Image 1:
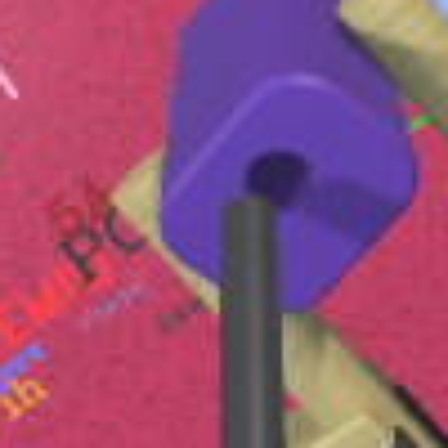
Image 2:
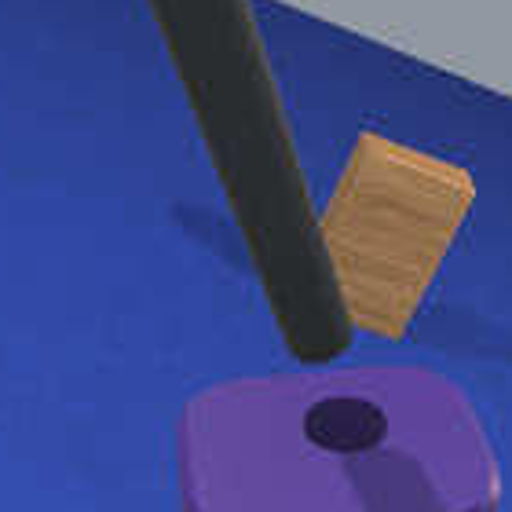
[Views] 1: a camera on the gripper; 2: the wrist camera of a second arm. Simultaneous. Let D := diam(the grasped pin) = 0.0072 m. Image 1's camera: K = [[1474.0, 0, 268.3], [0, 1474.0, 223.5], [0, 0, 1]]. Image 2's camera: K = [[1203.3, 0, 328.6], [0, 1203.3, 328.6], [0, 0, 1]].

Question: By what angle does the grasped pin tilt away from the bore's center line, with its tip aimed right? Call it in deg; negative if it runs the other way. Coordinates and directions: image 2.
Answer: 13
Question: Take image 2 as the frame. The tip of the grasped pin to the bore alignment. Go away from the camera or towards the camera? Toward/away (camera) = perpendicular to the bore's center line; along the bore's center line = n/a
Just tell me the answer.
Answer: towards
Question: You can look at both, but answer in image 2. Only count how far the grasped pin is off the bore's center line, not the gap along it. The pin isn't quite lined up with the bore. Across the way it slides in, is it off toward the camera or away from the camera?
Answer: away
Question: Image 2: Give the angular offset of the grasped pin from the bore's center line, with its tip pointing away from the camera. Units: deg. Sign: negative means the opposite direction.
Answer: 16
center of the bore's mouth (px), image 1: (279, 182)
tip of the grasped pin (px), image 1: (248, 215)
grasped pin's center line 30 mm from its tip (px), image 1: (252, 416)
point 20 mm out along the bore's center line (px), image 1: (283, 255)
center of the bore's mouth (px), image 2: (345, 424)
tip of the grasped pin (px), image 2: (319, 335)
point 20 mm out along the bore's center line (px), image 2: (352, 264)
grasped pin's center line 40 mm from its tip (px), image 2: (207, 24)
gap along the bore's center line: 9.6 mm
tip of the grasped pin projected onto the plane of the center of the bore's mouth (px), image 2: (317, 407)
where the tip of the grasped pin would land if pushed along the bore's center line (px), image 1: (248, 182)
